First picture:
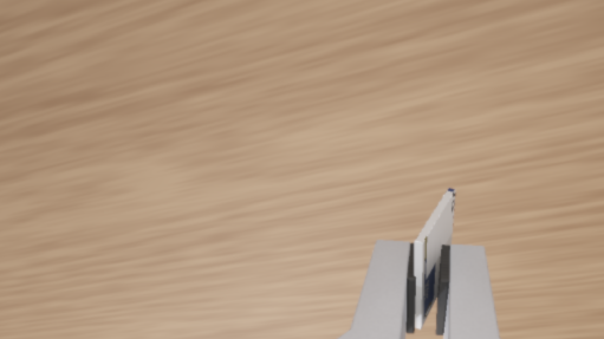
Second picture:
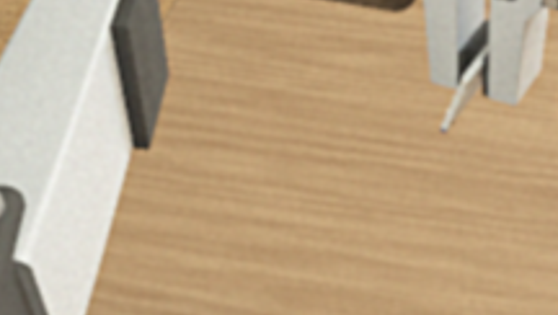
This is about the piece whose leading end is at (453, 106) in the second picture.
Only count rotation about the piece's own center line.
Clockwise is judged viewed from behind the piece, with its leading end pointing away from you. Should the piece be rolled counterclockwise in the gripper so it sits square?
No
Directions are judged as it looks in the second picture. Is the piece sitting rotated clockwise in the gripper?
Yes
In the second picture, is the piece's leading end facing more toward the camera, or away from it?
Toward
